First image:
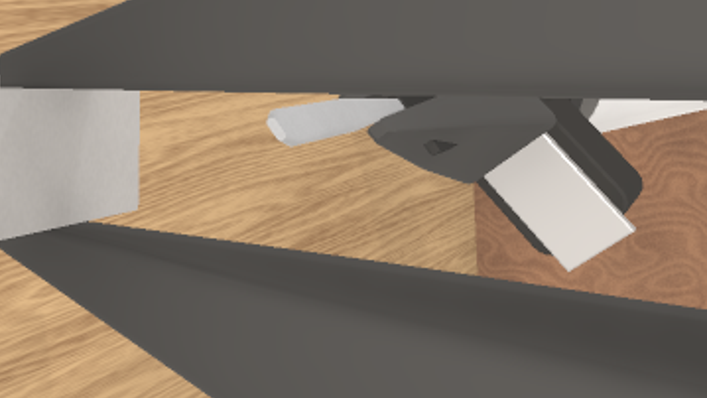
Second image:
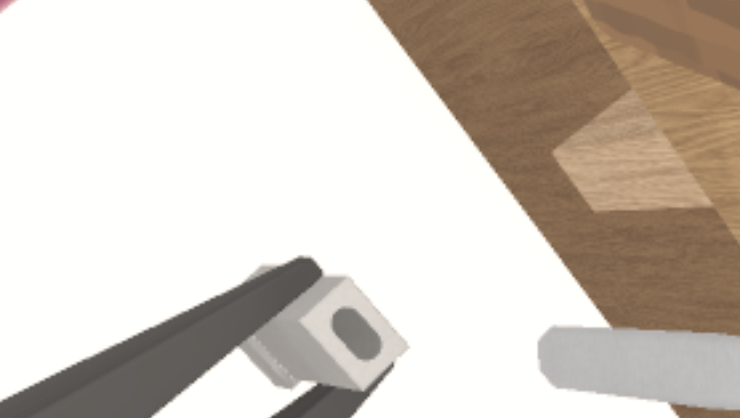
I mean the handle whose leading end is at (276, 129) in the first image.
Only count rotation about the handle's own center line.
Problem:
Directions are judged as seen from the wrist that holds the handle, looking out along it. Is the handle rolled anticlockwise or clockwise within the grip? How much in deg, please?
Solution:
4.4° anticlockwise
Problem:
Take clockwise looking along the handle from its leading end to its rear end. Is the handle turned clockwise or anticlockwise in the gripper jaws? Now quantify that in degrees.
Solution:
4.4° clockwise
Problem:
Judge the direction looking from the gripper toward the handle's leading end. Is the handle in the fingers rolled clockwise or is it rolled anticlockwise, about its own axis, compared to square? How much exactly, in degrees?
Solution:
4.4° anticlockwise
